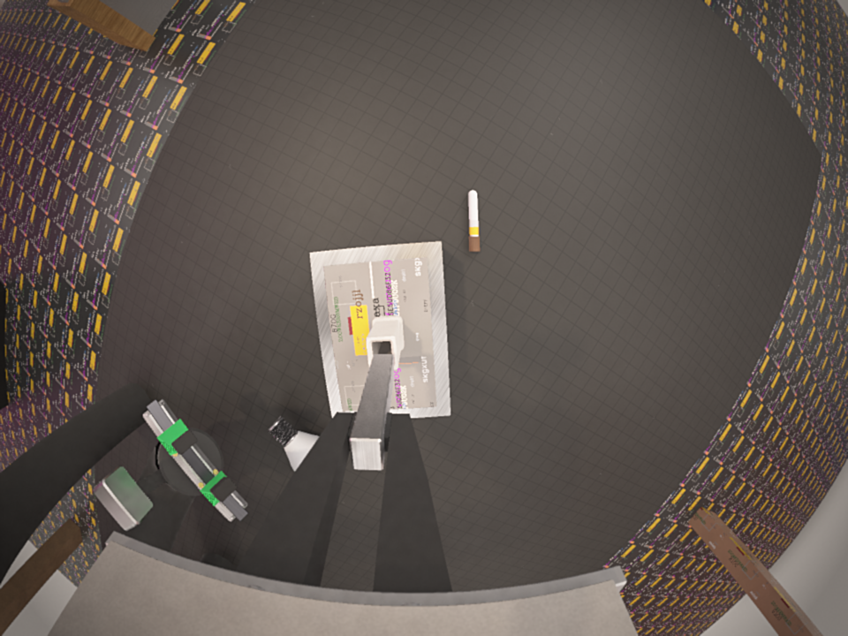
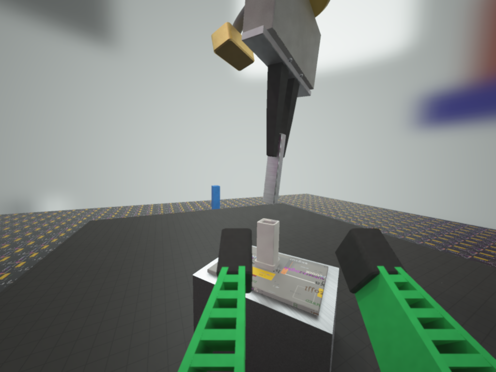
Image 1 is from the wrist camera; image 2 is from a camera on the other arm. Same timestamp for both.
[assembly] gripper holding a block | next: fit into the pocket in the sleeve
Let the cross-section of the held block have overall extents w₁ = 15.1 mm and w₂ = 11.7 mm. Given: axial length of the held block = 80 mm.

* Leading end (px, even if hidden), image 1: (383, 365)
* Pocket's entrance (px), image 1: (381, 354)
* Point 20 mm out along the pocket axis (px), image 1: (378, 364)
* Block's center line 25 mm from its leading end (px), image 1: (379, 386)
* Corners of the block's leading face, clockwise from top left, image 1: (374, 354), (392, 354), (393, 376), (375, 376)
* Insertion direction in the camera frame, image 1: [-0.01, -0.21, 0.98]
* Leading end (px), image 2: (270, 202)
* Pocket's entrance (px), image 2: (268, 221)
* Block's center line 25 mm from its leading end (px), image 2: (272, 182)
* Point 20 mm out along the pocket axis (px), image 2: (268, 204)
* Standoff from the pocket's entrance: 22 mm
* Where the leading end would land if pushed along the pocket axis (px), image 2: (269, 220)
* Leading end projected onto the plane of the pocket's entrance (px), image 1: (386, 353)
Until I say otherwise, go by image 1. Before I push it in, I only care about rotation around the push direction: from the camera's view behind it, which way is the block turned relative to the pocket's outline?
Clockwise
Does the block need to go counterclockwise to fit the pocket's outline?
Yes
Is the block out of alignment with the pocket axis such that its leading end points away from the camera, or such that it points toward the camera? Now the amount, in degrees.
Toward, 4.8°
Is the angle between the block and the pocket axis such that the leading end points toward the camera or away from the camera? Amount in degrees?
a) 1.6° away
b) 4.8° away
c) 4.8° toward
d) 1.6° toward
c
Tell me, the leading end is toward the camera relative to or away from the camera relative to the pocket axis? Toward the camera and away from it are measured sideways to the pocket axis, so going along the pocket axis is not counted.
Toward
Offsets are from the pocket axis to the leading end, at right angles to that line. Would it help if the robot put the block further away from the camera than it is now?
Yes
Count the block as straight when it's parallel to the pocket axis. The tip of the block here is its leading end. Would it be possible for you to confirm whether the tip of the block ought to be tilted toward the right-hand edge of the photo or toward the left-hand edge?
It ought to be tilted toward the right-hand edge.
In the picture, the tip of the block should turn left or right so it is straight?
right
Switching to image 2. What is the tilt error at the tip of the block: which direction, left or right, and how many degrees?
Left, 4.7°
